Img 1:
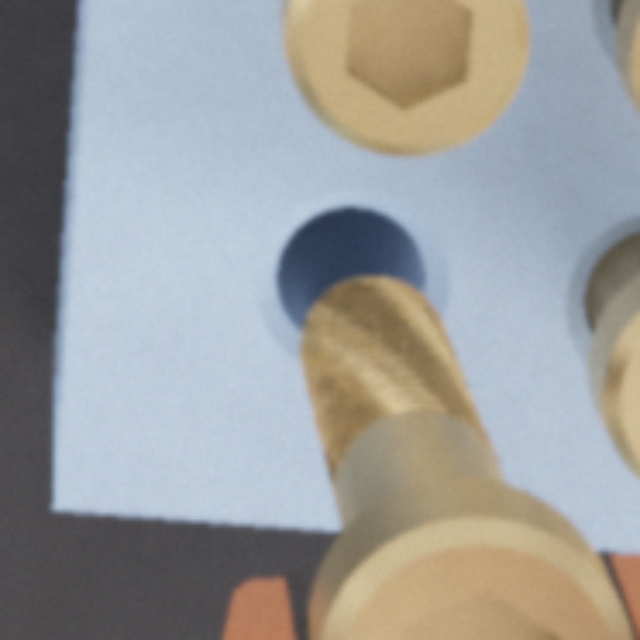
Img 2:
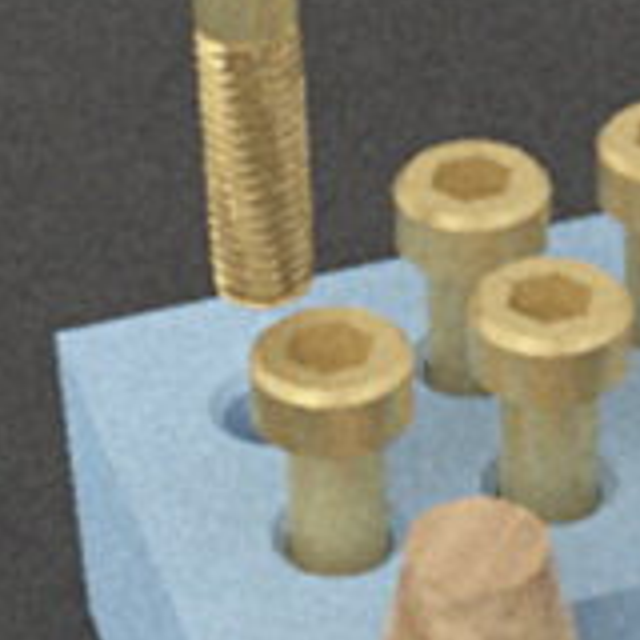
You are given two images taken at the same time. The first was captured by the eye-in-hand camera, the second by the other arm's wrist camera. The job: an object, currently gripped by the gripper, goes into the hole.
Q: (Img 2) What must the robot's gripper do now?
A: It's lined up and straight, so guide it straight in.
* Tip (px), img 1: [372, 345]
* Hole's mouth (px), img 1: [352, 284]
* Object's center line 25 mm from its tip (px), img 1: [410, 464]
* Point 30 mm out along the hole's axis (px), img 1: [394, 412]
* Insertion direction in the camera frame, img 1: [0.05, -0.11, 0.99]
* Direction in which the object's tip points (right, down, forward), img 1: [0.05, -0.11, 0.99]
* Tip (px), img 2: [265, 284]
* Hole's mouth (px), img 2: [273, 404]
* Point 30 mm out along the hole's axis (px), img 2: [257, 158]
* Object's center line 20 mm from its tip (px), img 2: [253, 112]
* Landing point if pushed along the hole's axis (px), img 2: [273, 404]
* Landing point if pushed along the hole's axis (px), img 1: [352, 285]
